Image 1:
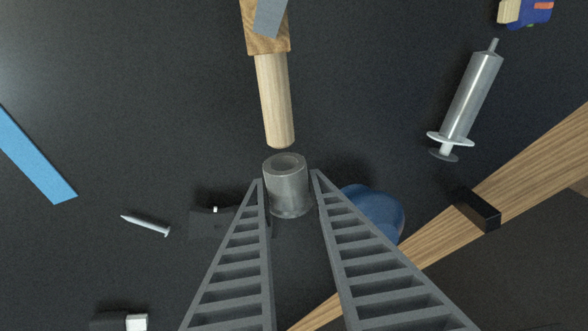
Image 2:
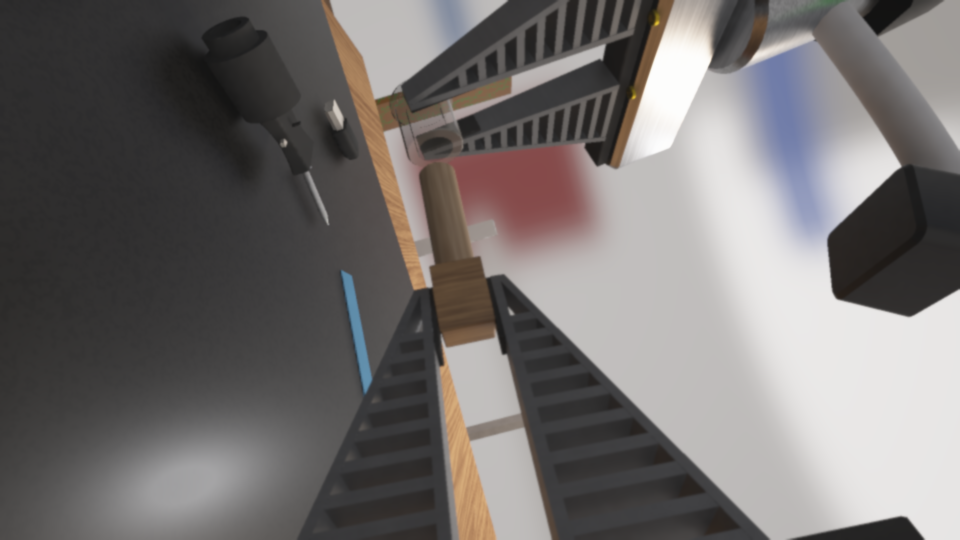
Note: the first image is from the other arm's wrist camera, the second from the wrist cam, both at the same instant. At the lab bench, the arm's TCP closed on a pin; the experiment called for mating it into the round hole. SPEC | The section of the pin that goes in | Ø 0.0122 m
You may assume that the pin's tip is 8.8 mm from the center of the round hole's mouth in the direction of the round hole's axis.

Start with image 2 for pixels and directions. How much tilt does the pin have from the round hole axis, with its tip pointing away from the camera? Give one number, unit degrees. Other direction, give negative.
+2
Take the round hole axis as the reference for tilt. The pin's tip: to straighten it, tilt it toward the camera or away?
Toward, by 2°.
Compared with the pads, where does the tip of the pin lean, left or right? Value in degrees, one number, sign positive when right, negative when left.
-1
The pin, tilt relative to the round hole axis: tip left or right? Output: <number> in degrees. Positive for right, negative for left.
+4
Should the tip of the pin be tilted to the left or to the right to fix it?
The tip should be tilted to the left.
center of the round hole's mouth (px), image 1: (283, 163)
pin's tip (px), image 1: (281, 143)
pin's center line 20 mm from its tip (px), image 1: (275, 99)
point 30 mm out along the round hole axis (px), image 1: (273, 99)
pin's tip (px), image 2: (436, 171)
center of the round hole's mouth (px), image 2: (435, 149)
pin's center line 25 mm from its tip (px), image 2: (448, 233)
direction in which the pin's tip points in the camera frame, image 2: [-0.20, -0.88, 0.43]
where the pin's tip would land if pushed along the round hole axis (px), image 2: (430, 150)
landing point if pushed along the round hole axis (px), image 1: (284, 160)
